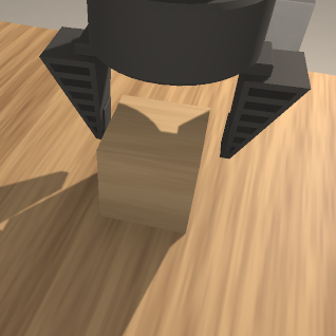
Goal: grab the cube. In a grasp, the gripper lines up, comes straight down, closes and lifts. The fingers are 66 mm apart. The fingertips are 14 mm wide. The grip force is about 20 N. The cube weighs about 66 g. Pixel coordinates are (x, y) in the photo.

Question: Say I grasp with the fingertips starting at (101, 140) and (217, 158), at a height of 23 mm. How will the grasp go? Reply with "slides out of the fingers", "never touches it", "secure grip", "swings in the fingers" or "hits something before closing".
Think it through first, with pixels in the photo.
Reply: Way in: clear.
The fingers overlap it by 25 mm from their tips.
Width at the pads: 47 mm
Once gripped, the pads press on it head-on.
Weight: about 66 g
Center of mass: (153, 163), 13 mm horizontally from the middle of where it's gripped
The pads can hold that.
Answer: secure grip
